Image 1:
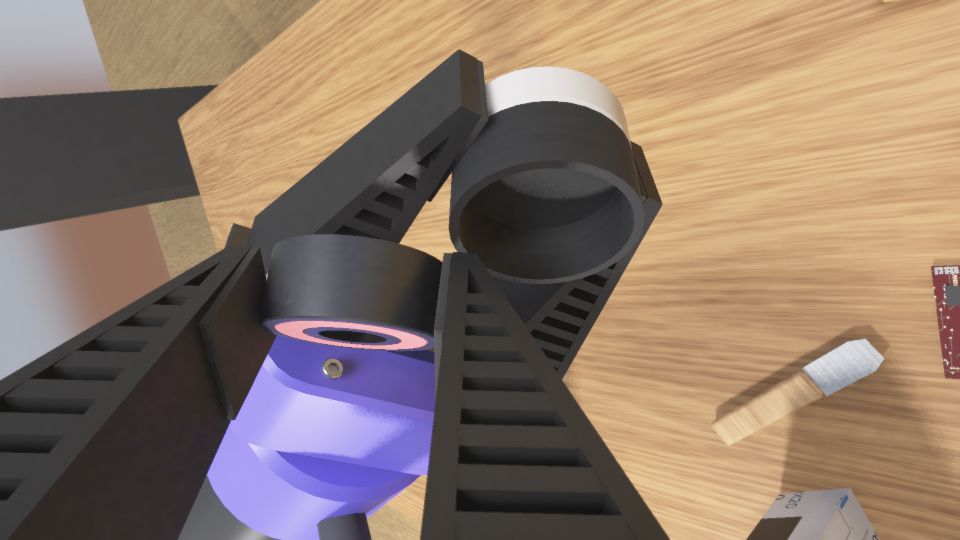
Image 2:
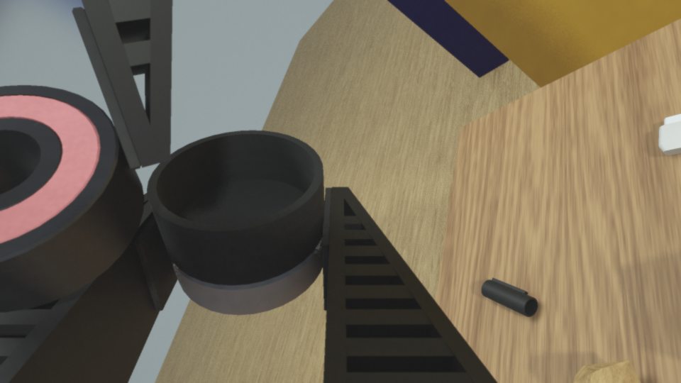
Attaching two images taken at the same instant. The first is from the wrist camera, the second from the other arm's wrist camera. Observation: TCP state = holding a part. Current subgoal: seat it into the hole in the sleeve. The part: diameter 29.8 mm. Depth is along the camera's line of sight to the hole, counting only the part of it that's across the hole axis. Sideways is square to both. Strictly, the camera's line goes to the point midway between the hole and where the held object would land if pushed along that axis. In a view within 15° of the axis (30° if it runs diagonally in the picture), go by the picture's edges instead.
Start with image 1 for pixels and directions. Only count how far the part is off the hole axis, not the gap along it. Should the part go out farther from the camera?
No
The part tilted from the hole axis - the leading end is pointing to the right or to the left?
right
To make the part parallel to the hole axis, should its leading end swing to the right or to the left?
left
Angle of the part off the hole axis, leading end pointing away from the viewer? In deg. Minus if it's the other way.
-18
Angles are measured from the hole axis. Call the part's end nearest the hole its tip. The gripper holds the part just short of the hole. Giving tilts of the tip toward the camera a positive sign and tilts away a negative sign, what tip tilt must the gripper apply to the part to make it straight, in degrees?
-18°
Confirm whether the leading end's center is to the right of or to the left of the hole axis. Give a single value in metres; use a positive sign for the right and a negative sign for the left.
-0.0315
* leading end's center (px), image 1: (362, 264)
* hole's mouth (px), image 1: (545, 230)
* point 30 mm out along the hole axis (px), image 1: (555, 392)
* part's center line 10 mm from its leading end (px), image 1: (354, 320)
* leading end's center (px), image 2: (39, 215)
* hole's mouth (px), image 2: (238, 172)
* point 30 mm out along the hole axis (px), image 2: (207, 10)
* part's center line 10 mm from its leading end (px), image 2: (2, 175)
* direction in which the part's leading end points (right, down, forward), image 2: [-0.12, 0.57, 0.81]
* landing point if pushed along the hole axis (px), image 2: (54, 240)
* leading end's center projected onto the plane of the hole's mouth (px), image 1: (366, 239)
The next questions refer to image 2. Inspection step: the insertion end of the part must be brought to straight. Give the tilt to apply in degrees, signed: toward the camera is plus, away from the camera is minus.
18°
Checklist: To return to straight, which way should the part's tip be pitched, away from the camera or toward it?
The tip should be pitched 18° toward the camera.
